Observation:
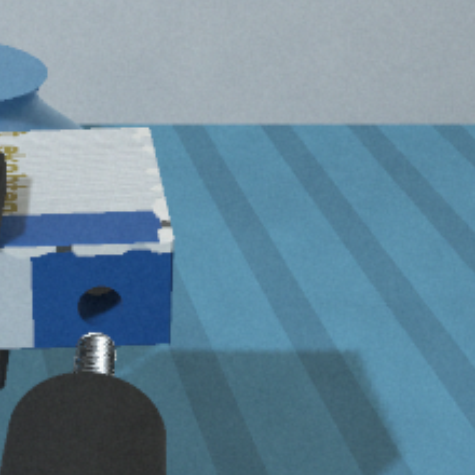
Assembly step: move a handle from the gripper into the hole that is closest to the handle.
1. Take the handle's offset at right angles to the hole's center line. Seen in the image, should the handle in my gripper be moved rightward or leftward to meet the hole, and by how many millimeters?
Rightward, 1 mm

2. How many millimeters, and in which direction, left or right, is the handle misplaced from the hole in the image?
1 mm, left

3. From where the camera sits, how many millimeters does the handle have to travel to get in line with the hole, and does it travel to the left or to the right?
1 mm, to the right

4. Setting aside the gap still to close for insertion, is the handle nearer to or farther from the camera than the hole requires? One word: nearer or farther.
nearer

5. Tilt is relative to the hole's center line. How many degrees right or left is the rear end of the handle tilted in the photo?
6° left.

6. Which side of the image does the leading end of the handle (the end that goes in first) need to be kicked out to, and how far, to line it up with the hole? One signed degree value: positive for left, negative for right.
6°

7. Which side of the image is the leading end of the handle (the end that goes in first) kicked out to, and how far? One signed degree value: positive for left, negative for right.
-6°
